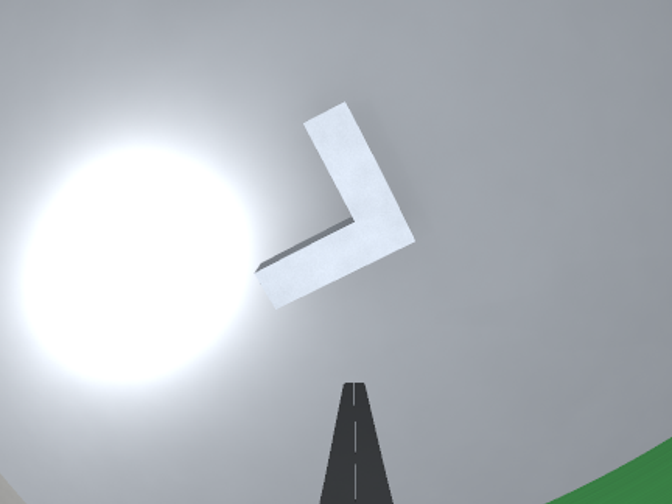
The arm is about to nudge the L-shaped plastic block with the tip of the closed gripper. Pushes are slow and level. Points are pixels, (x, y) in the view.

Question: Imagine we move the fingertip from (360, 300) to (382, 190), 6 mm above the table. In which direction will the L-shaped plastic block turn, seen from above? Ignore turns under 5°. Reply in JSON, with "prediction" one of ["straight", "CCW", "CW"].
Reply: {"prediction": "CCW"}
